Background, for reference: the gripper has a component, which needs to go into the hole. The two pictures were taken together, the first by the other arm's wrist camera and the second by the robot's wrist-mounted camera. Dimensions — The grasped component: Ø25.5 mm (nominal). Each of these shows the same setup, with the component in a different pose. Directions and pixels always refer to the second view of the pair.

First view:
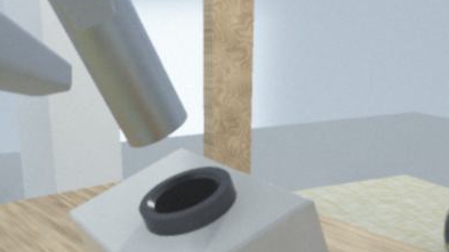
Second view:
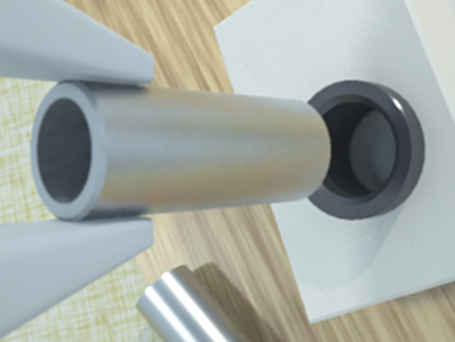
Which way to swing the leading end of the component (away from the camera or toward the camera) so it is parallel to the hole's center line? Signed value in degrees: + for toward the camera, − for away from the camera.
-5
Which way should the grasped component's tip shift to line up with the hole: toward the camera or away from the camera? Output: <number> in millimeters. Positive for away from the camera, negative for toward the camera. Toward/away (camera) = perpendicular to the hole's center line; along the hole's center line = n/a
0.0
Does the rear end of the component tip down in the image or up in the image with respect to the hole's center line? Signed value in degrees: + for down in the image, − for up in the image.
0
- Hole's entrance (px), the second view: (347, 150)
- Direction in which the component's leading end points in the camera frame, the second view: [0.68, 0.00, 0.73]

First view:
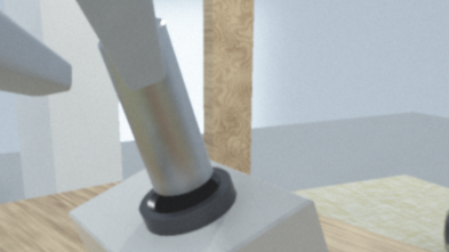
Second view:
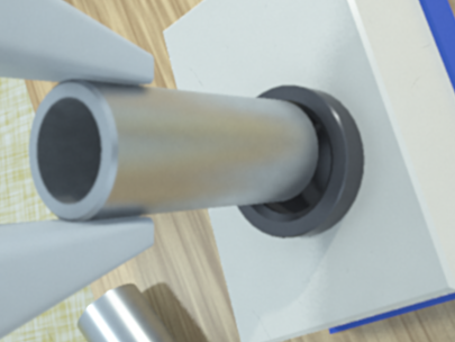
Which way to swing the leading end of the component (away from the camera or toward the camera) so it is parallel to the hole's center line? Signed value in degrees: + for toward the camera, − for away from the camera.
3
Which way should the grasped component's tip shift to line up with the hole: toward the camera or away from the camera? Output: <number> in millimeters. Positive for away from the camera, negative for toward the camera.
1.4
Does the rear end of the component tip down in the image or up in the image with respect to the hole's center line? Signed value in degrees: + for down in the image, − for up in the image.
3
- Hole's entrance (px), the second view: (281, 160)
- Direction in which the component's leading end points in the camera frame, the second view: [0.61, 0.00, 0.79]
